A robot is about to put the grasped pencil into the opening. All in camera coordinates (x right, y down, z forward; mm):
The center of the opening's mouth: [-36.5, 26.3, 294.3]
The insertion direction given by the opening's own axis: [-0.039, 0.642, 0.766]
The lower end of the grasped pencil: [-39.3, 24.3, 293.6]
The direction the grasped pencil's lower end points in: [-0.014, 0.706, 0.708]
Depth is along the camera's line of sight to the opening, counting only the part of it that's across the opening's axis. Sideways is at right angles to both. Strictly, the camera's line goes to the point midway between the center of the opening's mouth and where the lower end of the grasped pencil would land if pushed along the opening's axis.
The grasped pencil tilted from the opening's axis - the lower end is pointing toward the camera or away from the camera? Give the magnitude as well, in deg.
5 deg toward
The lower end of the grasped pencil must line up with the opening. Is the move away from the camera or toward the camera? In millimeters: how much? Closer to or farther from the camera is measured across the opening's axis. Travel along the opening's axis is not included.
1.6 mm toward
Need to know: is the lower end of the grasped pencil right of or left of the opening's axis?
left
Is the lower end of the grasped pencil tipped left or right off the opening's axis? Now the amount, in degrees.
1 deg right
